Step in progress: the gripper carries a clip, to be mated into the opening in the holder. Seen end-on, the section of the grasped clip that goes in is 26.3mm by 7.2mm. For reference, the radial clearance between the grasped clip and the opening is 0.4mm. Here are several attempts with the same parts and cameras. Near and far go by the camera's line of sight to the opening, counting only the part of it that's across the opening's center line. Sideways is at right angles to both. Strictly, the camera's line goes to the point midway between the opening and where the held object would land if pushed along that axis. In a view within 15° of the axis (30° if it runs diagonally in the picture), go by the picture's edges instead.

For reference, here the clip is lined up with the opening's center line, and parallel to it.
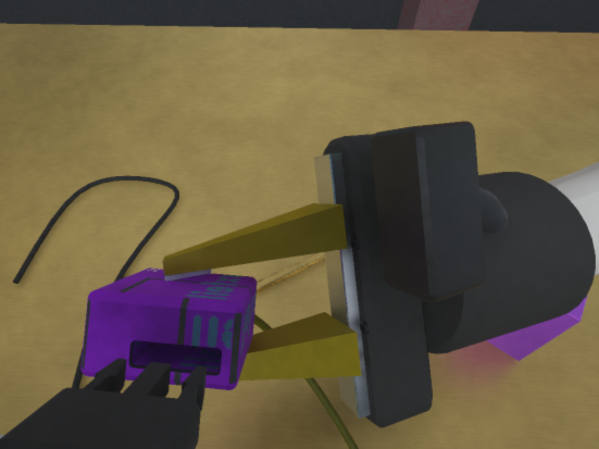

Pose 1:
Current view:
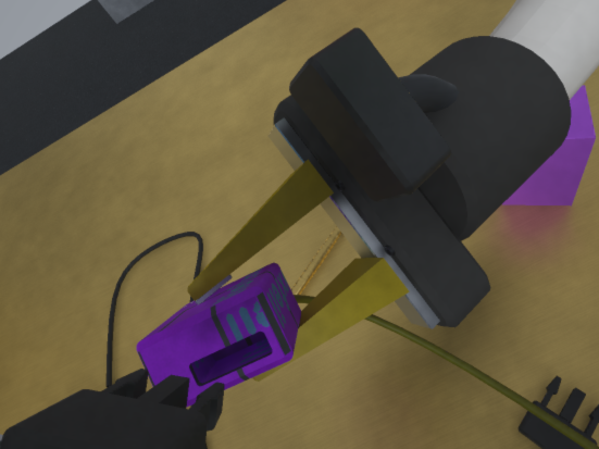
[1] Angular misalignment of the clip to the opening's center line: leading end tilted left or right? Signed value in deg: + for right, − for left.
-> +4
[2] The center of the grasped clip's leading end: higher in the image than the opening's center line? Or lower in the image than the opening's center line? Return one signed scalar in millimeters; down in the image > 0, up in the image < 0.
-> -1
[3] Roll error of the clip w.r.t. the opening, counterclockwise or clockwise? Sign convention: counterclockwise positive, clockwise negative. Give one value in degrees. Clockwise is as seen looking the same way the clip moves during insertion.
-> -31
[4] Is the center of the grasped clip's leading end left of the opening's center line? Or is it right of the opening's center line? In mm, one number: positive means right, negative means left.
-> -8
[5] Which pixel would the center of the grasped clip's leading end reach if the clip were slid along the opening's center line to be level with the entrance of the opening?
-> (206, 353)

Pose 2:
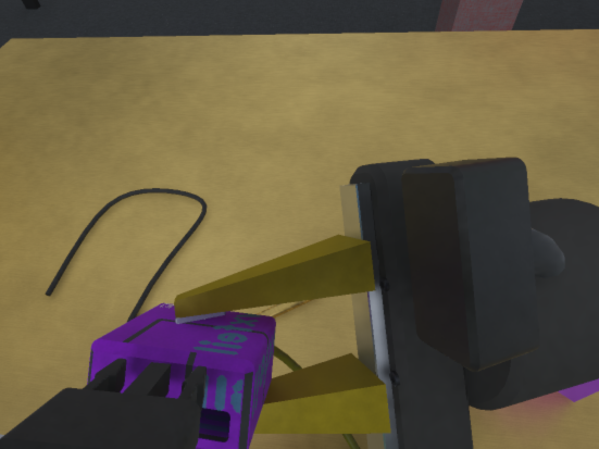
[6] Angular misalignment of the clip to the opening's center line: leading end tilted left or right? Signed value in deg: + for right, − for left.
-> -4
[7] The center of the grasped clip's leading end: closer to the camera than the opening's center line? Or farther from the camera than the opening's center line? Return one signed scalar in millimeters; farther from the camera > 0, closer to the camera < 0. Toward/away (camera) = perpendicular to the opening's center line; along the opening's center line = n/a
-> -7
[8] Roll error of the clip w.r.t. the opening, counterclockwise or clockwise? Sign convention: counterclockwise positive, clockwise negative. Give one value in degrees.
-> 0
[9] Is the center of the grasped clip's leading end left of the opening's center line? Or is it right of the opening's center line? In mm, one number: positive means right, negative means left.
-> -11
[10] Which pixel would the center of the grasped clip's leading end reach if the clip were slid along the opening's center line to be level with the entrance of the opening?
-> (166, 370)

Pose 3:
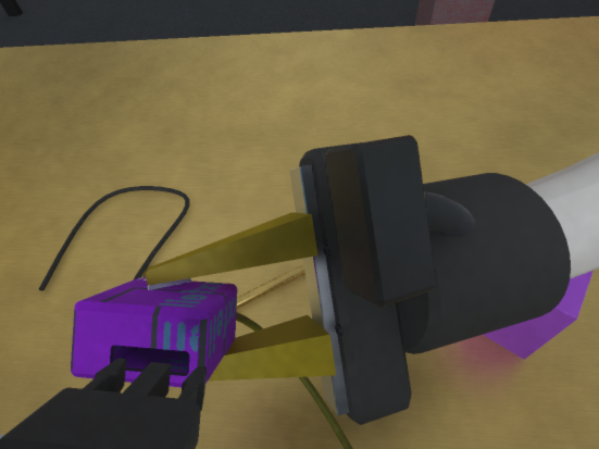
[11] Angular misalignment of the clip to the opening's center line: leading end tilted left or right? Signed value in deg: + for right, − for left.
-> -4
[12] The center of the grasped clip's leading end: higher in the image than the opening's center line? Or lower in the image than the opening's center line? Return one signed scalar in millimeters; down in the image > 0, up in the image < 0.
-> -6
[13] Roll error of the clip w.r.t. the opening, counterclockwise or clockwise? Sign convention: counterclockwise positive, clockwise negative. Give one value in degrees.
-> -2
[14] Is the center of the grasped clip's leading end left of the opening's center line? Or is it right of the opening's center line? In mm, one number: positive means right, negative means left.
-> +14
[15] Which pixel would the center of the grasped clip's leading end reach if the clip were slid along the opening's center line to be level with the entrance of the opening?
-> (191, 343)
